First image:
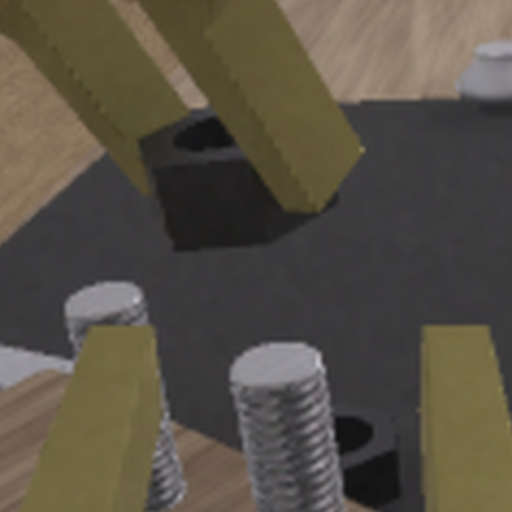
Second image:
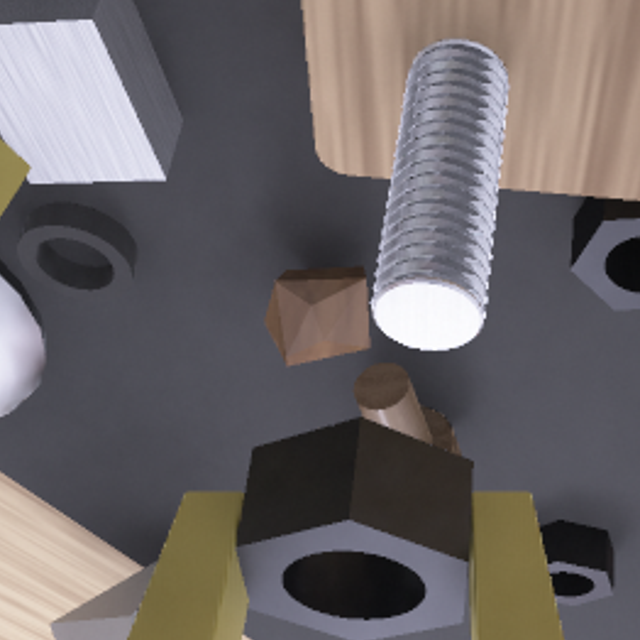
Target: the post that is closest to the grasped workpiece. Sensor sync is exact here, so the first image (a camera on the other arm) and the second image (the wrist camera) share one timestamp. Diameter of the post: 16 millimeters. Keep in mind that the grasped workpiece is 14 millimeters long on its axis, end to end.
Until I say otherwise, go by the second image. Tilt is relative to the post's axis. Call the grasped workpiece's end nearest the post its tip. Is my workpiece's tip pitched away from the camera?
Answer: Yes.
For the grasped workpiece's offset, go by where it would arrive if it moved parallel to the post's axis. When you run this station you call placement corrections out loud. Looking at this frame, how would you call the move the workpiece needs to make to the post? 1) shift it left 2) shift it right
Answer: 2
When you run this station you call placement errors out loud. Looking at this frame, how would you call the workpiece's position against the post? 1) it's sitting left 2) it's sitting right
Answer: 1
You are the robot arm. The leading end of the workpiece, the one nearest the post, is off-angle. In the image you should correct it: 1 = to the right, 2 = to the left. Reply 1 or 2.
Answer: 1
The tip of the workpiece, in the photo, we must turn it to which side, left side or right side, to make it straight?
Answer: right
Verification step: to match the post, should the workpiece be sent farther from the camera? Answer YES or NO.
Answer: YES
